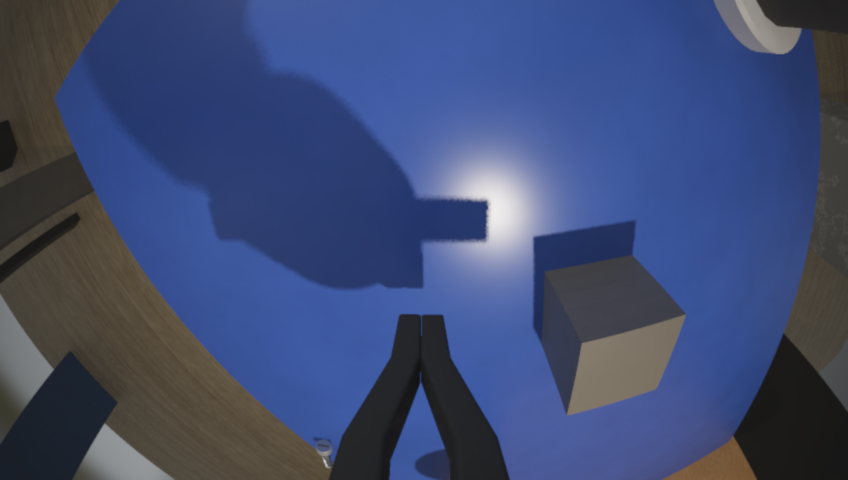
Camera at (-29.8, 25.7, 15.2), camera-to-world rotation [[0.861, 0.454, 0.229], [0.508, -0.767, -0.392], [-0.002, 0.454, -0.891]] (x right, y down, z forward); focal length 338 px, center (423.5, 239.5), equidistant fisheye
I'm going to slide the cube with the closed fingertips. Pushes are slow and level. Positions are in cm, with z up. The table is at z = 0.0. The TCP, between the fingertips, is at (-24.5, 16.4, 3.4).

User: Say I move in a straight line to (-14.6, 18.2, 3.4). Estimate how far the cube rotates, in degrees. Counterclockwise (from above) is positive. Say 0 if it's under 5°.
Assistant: 32
